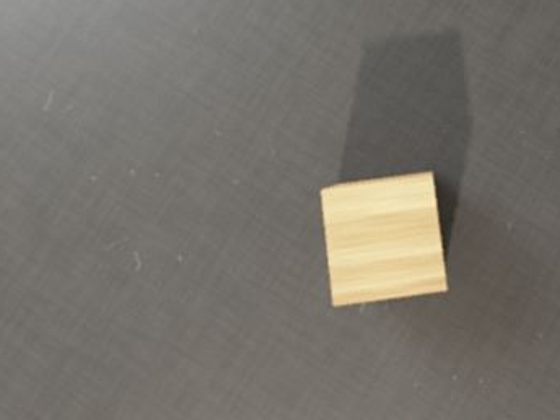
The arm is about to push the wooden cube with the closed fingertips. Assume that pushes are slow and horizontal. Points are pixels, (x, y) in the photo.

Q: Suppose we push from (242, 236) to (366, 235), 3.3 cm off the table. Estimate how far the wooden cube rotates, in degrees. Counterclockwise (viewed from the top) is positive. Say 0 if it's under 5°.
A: 0
